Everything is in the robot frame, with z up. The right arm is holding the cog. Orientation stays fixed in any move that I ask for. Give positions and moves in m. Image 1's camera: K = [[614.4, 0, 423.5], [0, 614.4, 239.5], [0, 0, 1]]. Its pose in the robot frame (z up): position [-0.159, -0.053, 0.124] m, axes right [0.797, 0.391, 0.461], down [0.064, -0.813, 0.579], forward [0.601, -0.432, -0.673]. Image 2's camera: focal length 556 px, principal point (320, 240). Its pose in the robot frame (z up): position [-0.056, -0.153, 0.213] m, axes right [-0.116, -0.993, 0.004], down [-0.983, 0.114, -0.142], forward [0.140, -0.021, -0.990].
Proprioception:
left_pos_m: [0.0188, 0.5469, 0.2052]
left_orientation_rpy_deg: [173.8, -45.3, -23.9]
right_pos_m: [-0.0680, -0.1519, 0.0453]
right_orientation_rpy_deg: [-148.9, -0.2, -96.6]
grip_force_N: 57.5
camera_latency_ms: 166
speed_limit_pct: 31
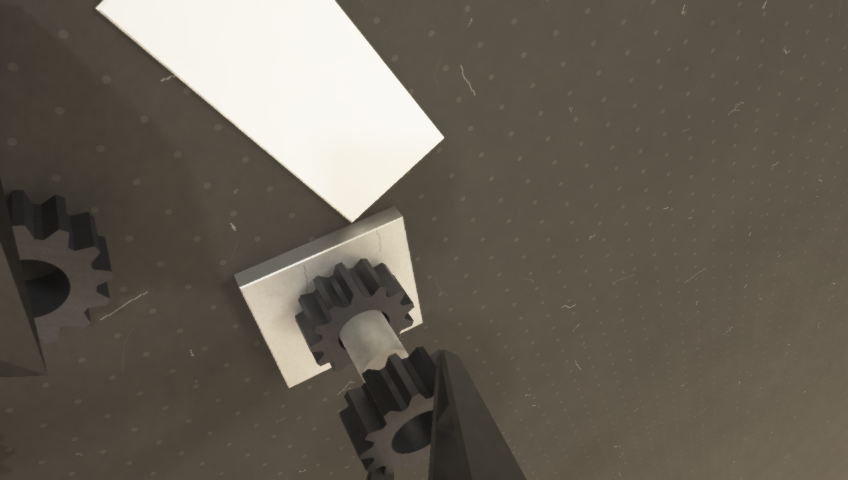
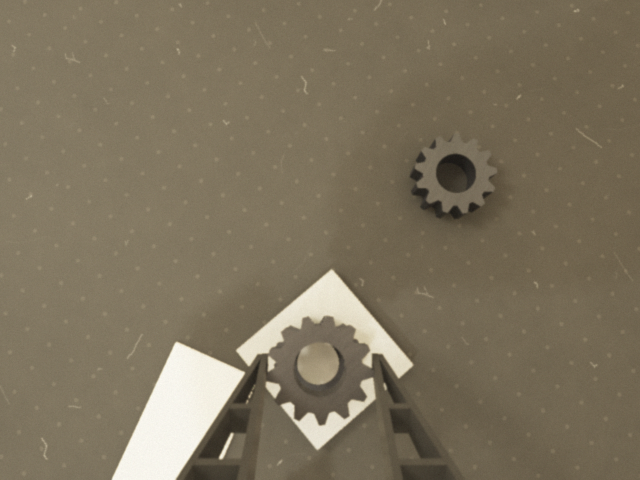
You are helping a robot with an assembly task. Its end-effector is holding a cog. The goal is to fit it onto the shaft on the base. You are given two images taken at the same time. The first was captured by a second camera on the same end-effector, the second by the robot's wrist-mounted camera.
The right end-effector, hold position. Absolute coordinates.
[-0.0680, -0.1519, 0.0453]

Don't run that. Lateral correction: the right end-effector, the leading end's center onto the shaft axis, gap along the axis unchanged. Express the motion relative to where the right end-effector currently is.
[0.0002, 0.0004, 0.0000]
